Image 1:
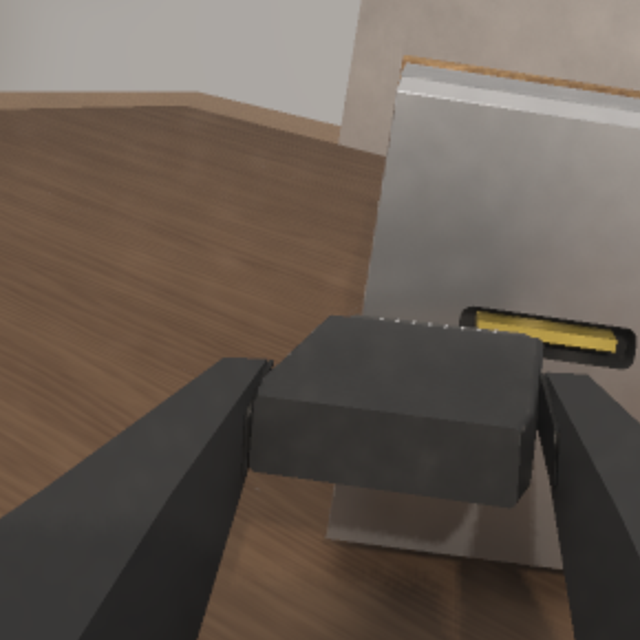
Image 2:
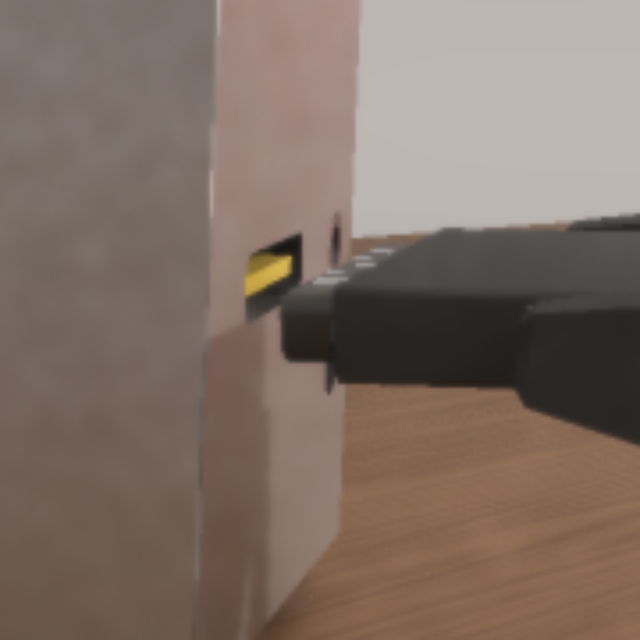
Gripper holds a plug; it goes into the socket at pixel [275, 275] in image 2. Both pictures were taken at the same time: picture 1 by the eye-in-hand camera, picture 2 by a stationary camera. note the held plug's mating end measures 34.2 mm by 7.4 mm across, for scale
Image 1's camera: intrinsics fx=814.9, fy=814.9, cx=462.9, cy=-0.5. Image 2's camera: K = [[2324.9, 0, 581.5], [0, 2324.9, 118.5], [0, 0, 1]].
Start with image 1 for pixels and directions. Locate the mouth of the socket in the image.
[547, 338]

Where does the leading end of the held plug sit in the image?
[437, 344]

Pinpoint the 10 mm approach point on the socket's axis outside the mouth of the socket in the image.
[555, 359]

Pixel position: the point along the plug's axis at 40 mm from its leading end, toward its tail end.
[386, 442]

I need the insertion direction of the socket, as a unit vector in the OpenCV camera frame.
[-0.04, 0.02, 1.00]

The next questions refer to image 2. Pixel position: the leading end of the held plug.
[337, 299]

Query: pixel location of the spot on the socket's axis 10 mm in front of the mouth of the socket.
[357, 280]

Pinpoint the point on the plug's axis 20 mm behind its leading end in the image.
[510, 303]

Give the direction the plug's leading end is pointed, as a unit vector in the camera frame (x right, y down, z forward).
[-0.97, -0.01, 0.25]

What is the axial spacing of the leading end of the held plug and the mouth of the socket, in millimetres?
11.2 mm

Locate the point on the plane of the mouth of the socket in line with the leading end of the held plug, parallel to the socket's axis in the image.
[237, 293]

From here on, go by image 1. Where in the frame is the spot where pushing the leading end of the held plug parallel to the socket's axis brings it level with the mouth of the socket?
[437, 321]

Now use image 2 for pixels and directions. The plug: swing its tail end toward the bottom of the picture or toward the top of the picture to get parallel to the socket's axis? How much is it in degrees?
down, 1°

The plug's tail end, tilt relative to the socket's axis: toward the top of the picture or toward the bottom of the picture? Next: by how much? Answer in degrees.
up, 1°

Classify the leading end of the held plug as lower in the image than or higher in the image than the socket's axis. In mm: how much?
lower, 2.3 mm

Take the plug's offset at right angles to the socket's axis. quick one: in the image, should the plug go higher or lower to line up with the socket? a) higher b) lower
a

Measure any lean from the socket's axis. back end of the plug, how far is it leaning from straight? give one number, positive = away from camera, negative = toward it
-11°

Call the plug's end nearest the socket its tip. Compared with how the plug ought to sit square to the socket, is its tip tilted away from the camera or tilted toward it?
Away from the camera

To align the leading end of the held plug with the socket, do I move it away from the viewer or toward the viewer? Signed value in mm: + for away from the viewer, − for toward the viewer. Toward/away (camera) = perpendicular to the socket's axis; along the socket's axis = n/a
+21.5

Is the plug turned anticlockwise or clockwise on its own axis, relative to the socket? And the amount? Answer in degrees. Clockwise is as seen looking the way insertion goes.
anticlockwise, 5°

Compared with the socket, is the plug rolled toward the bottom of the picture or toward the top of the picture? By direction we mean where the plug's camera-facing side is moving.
down

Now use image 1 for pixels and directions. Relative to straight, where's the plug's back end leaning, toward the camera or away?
It's leaning toward the camera.

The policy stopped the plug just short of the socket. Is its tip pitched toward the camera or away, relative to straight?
Its tip is pitched away from the camera.

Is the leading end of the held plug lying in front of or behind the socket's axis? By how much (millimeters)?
in front, 7.8 mm
